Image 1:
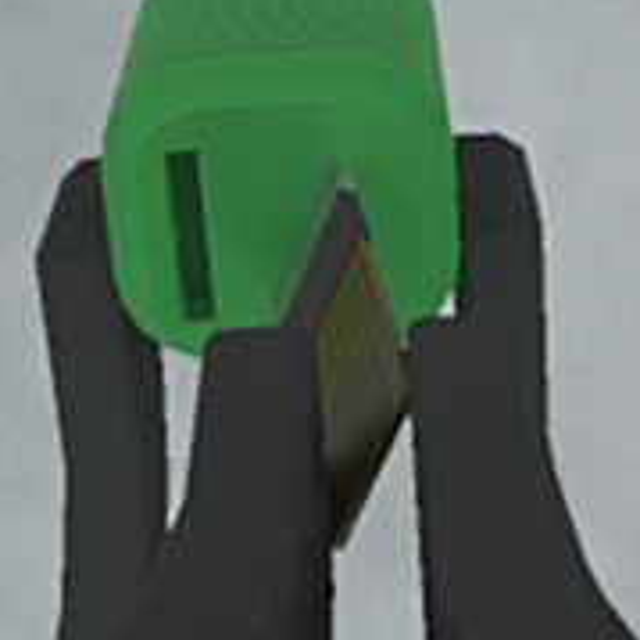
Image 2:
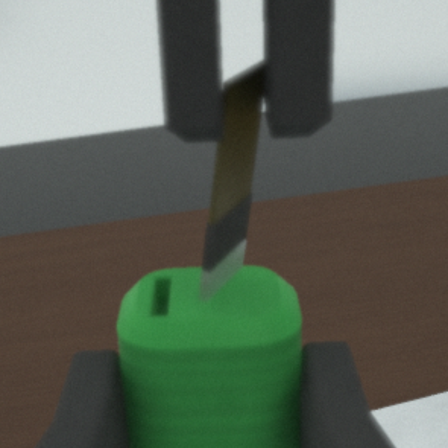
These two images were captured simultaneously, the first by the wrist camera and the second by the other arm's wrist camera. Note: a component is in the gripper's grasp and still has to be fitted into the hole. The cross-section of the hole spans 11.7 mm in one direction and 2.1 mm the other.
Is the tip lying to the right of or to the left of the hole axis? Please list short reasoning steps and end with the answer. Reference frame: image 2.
Tip at (221, 282), hole at (161, 295)
Gap along the axis ≈ 1.1 mm
Pushed straight in, it lands at (221, 290)
Its miss has a component of 60.5 px to the right
Scale that way ≈ 8.08 px/mm
Offset = 60.5 / 8.08 = 7.5 mm
Answer: right

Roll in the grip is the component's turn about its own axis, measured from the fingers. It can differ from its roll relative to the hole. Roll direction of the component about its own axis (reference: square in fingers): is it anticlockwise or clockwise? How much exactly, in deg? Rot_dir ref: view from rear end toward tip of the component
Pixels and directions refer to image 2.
clockwise, 26°

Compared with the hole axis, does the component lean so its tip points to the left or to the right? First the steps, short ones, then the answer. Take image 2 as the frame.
Tip at (221, 282)
20 mm back along its center line: (240, 123)
If it were straight, that would be at (214, 117)
The difference has a component of 24.6 px to the right
At about 9.01 px/mm, that's 24.6 / 9.01 = 2.7 mm
Its rear end leans asin(2.7 / 20) = 8° that way, so its tip points to the left
Answer: left

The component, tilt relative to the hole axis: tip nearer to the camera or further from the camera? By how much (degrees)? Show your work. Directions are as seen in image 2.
If it were straight, the component would be seen about 67° from end-on
It's seen about 61° from end-on
Its rear end leans 67 - 61 = 6° nearer to the camera, so its tip points further from the camera
Answer: further, 6°

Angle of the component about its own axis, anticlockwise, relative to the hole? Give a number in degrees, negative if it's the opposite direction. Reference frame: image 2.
-25
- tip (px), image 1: (307, 231)
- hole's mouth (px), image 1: (190, 240)
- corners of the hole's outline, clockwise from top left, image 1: (163, 154), (198, 152), (216, 322), (183, 324)
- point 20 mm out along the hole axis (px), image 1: (166, 387)
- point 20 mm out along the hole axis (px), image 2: (148, 131)
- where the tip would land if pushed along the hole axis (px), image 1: (307, 224)

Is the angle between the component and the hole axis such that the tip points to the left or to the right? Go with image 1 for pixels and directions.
left

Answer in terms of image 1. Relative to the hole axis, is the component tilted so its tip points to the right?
no

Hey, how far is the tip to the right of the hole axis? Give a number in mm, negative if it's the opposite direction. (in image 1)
7.3

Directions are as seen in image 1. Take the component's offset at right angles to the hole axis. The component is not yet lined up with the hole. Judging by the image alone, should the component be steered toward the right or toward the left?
Toward the left

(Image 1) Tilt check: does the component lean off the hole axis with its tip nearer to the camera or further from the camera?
nearer
